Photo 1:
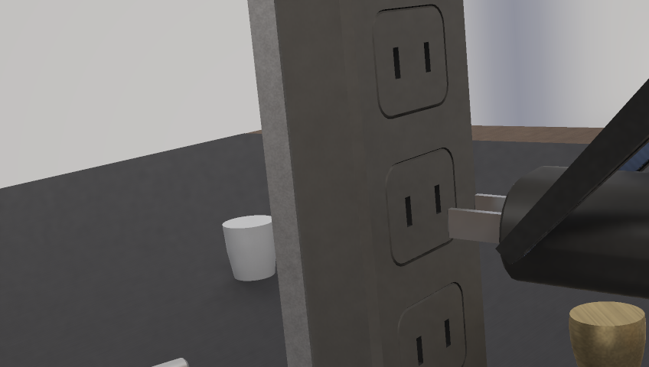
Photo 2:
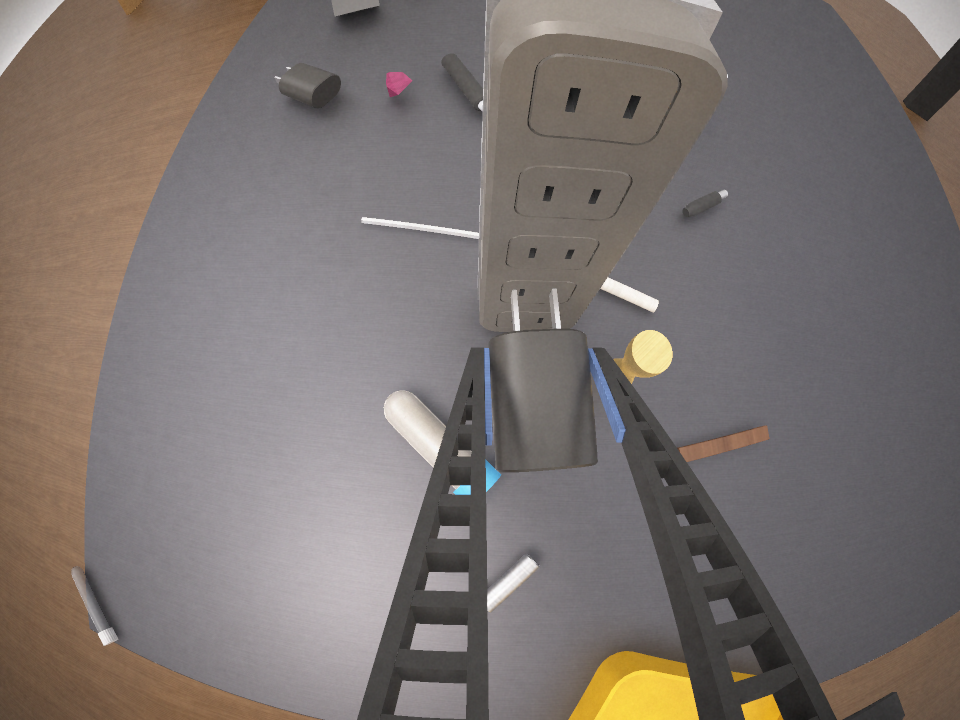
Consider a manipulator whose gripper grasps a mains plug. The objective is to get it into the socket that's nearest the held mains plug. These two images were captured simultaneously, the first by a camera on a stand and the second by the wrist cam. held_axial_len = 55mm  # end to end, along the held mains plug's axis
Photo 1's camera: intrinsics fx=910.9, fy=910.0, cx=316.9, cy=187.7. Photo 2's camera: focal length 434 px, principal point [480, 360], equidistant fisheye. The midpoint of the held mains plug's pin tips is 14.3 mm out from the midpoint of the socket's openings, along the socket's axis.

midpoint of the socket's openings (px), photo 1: [423, 205]
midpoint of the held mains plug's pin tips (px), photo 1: [462, 215]
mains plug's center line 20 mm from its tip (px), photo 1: [549, 223]
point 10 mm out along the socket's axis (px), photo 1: [460, 207]
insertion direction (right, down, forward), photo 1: [-0.78, -0.05, 0.63]
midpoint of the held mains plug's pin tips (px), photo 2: [533, 291]
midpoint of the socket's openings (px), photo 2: [551, 253]
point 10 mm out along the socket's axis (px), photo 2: [553, 280]
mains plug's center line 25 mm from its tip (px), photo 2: [540, 368]
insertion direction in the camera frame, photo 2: [0.00, -0.97, 0.24]
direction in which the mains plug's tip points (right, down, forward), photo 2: [-0.05, -0.98, 0.21]
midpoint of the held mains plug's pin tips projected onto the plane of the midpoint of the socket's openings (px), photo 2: [531, 252]
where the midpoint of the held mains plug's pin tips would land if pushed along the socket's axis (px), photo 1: [407, 210]
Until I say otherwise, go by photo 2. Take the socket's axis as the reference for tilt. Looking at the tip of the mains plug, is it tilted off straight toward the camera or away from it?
Toward
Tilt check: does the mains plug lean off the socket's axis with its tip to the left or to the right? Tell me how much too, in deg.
left, 3 deg
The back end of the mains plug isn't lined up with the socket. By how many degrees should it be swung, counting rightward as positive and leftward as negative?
-3°
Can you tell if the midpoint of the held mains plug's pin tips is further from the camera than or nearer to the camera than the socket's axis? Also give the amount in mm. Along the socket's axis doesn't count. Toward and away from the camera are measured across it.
nearer, 1.4 mm
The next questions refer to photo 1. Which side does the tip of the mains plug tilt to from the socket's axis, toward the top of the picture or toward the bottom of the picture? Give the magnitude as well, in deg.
up, 1 deg
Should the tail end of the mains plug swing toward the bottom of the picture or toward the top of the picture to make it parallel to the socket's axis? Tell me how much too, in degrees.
up, 1 deg
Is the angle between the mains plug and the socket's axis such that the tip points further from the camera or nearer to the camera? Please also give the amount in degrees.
nearer, 4 deg
